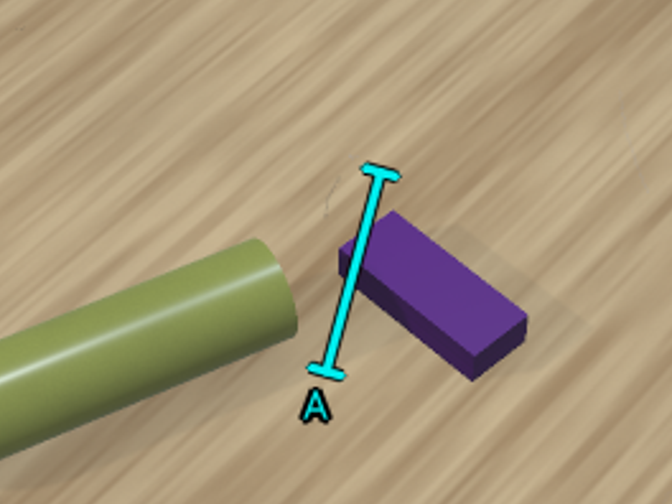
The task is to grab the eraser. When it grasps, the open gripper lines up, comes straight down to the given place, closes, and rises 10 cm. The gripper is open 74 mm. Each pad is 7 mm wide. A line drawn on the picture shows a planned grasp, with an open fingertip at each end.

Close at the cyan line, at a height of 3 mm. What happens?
It slips out as the fingers close.
